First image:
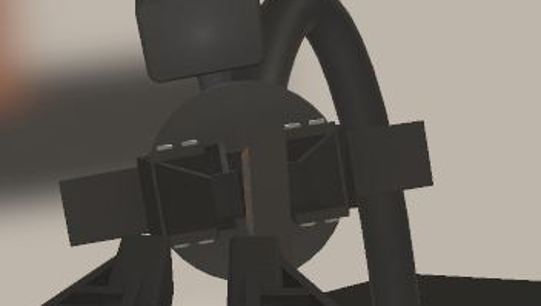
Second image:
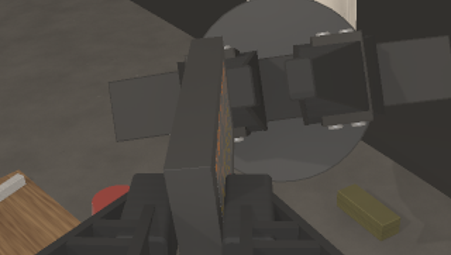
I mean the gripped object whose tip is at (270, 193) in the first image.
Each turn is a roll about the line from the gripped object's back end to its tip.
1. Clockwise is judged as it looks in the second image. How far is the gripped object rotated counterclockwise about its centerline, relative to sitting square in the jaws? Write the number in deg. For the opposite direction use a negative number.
6
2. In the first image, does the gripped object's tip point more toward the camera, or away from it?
toward
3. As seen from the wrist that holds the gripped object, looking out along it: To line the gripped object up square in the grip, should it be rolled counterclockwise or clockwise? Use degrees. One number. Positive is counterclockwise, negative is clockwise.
-6
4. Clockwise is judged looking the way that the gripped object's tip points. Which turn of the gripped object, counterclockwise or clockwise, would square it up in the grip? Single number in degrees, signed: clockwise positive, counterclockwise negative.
6
